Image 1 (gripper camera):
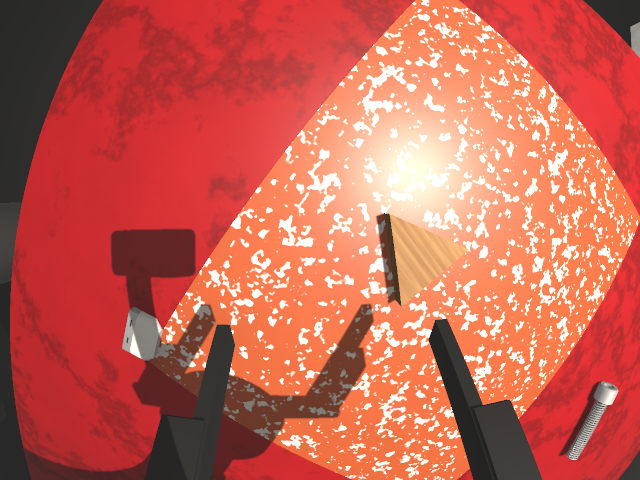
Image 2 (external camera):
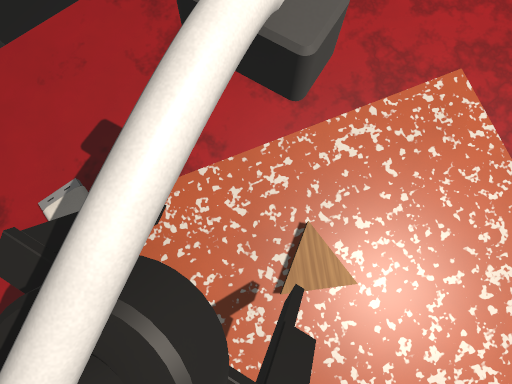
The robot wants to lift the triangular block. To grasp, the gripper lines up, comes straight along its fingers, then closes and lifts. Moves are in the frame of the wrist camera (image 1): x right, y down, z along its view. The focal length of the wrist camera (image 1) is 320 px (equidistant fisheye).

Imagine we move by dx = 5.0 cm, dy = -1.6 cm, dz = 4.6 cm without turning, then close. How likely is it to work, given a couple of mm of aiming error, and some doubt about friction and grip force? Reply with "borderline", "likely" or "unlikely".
unlikely

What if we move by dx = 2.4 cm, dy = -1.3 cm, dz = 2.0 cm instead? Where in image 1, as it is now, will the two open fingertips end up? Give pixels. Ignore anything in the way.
[290, 298] and [461, 292]

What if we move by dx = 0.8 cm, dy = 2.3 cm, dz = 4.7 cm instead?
[269, 349] and [416, 344]
